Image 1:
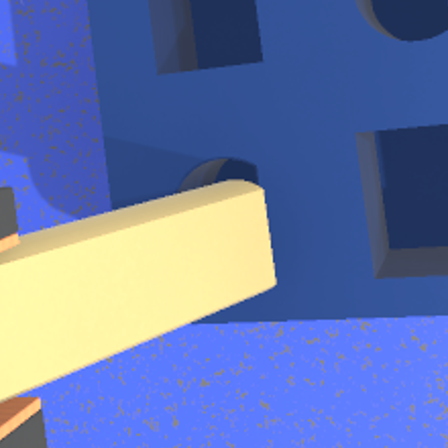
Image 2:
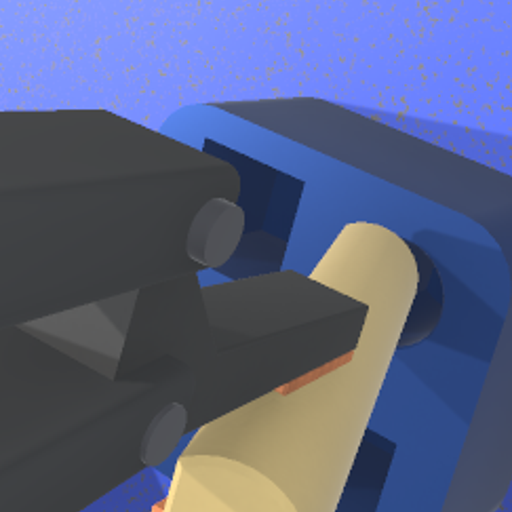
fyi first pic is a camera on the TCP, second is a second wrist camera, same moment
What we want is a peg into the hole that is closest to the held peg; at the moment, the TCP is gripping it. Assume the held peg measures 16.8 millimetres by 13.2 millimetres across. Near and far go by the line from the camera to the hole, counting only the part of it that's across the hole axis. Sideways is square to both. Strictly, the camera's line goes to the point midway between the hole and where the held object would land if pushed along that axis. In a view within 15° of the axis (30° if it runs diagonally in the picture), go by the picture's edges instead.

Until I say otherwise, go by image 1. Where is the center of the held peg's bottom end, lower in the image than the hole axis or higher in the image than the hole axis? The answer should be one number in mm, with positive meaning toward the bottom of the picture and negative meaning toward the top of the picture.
2.2
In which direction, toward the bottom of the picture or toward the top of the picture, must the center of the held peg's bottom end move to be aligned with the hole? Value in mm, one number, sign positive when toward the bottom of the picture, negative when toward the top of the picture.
-2.2
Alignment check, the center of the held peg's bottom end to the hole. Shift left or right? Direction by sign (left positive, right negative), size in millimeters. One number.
3.5
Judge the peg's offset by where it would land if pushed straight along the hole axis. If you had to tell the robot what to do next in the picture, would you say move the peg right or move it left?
I'd say move it left.
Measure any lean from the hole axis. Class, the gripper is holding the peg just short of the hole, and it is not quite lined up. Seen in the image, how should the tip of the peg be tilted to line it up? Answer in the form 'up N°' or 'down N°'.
down 4°
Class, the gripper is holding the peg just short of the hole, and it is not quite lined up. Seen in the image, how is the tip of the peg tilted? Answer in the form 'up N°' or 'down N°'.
up 4°
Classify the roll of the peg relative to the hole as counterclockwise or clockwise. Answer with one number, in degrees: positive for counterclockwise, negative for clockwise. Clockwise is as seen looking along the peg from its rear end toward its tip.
0
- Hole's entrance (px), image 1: (227, 215)
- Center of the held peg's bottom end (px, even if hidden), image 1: (243, 235)
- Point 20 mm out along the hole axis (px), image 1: (195, 234)
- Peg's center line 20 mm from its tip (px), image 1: (163, 263)
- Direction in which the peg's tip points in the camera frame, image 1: [0.67, -0.05, 0.74]
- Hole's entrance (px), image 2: (392, 292)
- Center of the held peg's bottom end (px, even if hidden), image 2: (364, 274)
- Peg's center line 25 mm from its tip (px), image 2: (334, 327)
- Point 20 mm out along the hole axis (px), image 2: (326, 318)
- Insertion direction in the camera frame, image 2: [0.50, -0.05, 0.87]
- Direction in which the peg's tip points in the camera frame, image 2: [0.17, -0.15, 0.97]
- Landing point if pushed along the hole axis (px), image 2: (379, 269)
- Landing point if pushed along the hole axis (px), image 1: (250, 230)
